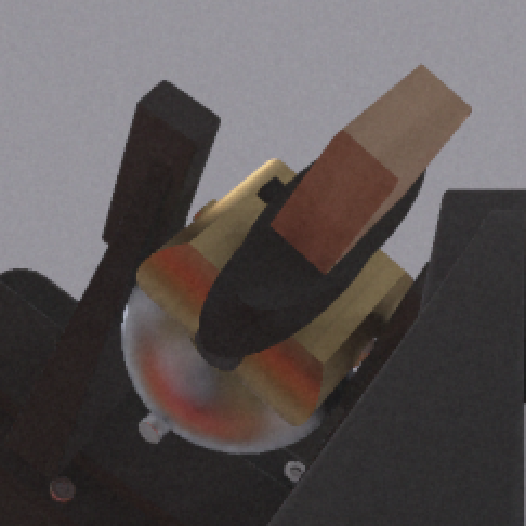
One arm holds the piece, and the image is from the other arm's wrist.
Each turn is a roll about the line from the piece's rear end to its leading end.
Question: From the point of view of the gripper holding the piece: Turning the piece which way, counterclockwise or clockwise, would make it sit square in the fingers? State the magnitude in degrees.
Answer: 4.3 degrees clockwise
